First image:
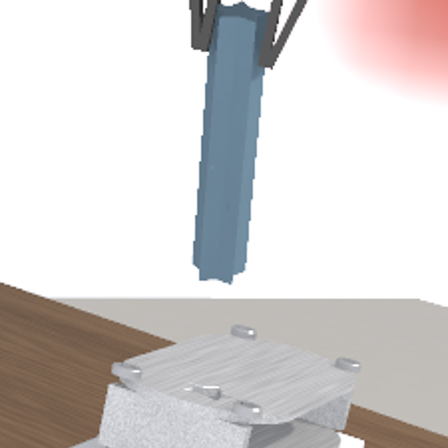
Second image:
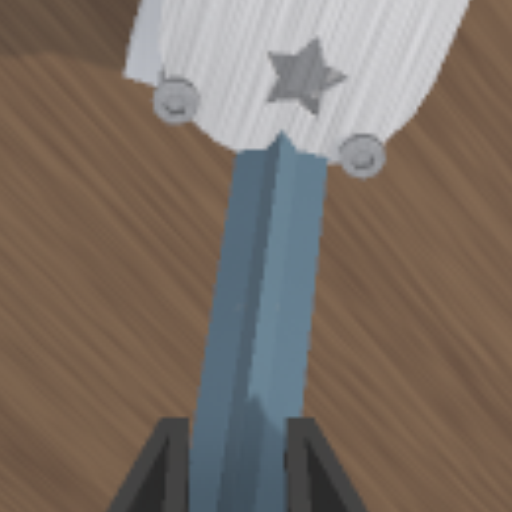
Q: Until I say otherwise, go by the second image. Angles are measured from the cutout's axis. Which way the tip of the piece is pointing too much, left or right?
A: It points too much to the right.
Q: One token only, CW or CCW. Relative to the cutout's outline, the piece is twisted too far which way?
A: CCW
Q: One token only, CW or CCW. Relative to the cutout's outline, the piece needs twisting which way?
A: CW
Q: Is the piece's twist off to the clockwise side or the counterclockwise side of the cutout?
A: counterclockwise
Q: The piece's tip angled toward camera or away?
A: toward
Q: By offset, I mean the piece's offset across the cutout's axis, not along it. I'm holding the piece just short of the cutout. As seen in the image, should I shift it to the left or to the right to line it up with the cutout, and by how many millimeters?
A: To the right, 3.4 mm
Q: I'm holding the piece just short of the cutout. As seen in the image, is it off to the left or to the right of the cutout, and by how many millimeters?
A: To the left, 3.4 mm
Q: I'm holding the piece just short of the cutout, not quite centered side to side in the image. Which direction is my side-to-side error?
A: Leftward.
